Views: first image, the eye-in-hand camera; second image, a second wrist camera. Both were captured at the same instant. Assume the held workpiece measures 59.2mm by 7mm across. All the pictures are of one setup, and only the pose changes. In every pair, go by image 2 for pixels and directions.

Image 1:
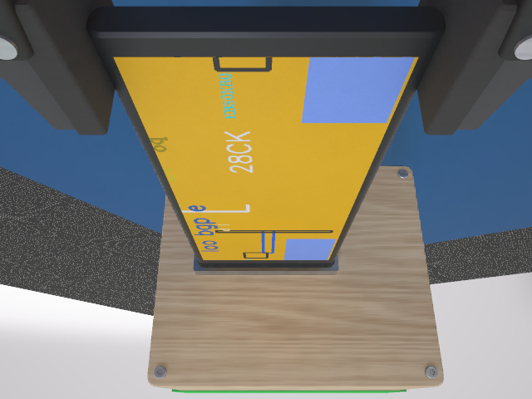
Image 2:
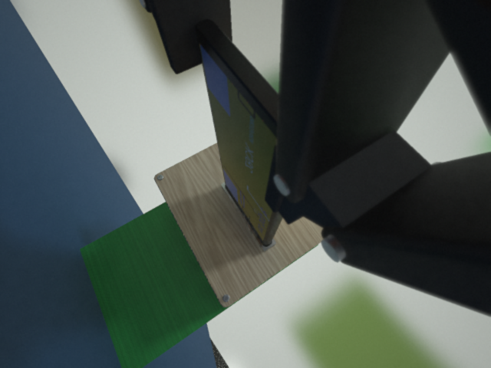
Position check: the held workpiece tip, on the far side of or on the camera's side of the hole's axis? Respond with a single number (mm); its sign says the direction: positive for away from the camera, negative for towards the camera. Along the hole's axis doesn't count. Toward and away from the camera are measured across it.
0.0

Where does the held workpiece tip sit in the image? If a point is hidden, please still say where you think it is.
(247, 210)

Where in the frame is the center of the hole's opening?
(247, 212)

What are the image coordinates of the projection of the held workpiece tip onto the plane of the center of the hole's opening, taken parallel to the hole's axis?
(247, 212)

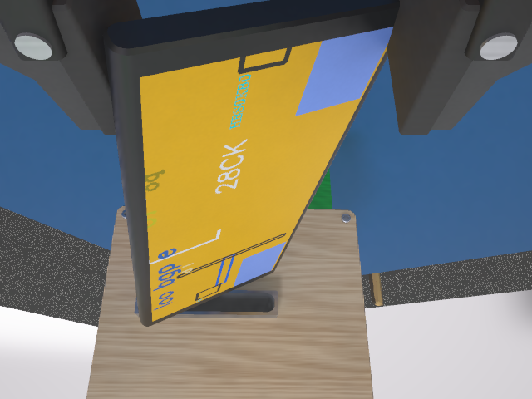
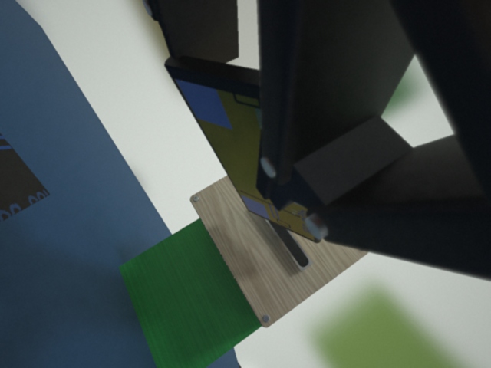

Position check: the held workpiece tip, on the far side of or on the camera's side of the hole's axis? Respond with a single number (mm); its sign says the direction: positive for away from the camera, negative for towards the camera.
2.0

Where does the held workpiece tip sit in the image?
(282, 222)

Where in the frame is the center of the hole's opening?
(282, 232)

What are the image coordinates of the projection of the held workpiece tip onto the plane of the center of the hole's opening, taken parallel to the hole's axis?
(280, 229)

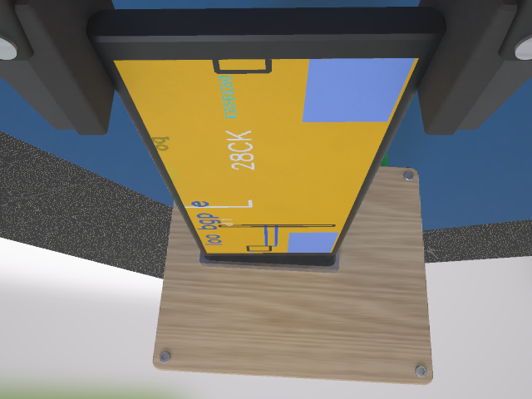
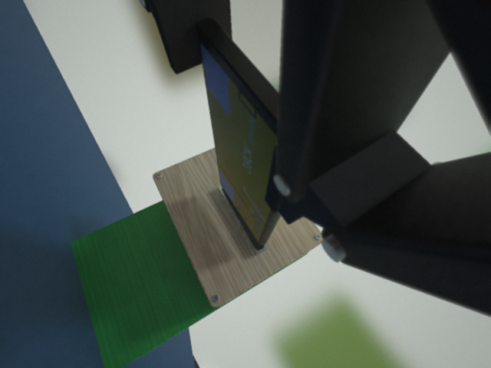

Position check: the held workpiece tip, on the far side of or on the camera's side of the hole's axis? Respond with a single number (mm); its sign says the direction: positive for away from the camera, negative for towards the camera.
-0.2

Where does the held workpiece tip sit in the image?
(242, 211)

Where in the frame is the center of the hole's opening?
(242, 215)

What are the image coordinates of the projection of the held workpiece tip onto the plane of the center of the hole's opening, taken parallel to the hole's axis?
(242, 215)
